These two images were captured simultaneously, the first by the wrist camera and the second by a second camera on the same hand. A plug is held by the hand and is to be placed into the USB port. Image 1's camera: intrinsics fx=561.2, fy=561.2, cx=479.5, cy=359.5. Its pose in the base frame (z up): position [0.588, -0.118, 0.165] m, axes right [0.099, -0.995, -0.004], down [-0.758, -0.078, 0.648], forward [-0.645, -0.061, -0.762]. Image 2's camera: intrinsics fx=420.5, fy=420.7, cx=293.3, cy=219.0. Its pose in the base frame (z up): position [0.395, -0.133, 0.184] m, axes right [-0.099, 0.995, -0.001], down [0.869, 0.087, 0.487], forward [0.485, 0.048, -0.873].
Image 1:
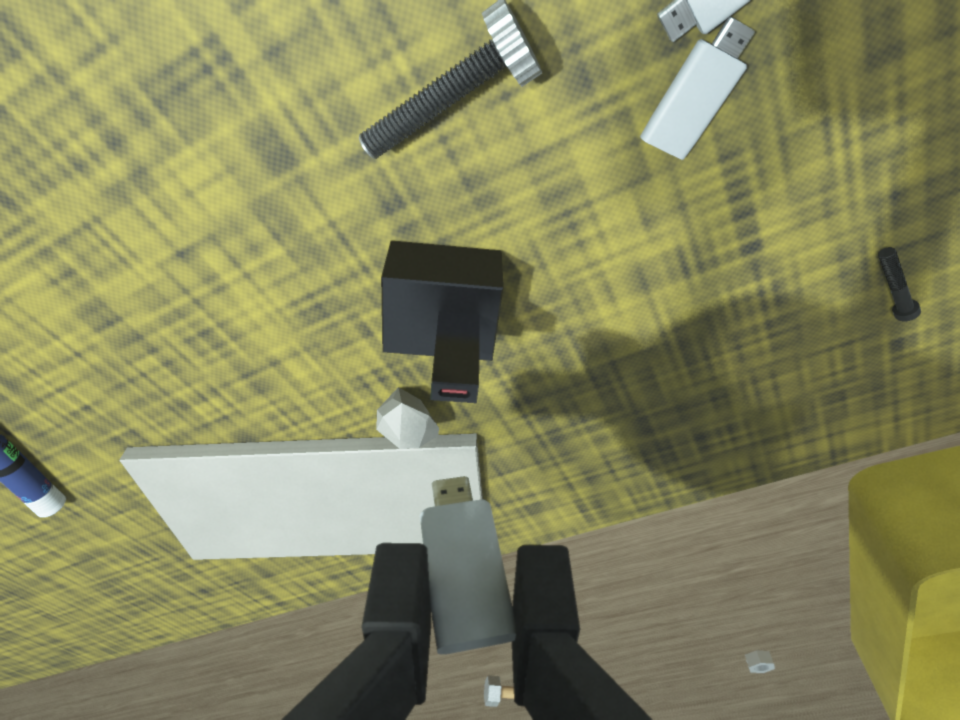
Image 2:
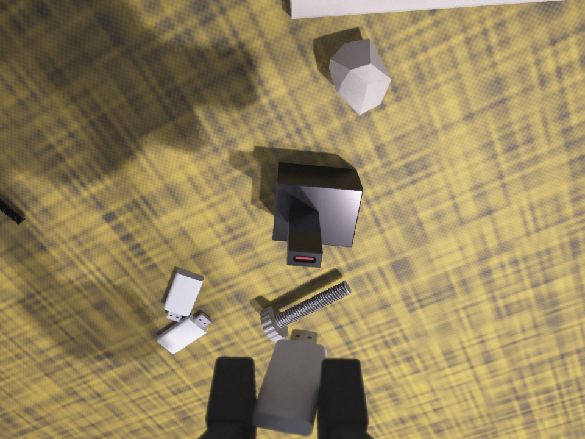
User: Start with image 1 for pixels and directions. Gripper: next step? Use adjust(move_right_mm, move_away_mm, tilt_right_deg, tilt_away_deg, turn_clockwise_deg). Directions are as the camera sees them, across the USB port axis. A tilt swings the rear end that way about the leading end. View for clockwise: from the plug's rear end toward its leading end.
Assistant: adjust(-0.1, 4.9, -11, -5, 5)
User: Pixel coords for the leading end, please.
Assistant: [450, 480]
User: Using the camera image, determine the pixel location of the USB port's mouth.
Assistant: [454, 393]
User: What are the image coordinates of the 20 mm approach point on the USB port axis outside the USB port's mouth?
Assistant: [451, 450]
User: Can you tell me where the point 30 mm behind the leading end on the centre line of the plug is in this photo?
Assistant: [473, 621]
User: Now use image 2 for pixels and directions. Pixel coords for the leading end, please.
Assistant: [305, 333]
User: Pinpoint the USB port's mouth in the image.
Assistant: [304, 259]
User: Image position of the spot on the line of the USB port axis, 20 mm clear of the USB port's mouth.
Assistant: [306, 294]
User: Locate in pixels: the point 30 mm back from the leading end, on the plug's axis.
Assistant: [285, 410]
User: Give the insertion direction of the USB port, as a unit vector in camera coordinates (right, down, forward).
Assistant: [0.00, -0.49, 0.87]
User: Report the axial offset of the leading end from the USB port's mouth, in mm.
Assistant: 32.6 mm
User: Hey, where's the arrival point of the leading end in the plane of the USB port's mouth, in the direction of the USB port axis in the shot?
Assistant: [303, 270]
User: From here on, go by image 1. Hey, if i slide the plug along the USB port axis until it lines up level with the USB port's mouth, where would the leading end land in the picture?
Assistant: [455, 380]
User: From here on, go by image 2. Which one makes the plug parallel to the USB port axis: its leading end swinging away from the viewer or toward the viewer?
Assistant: toward
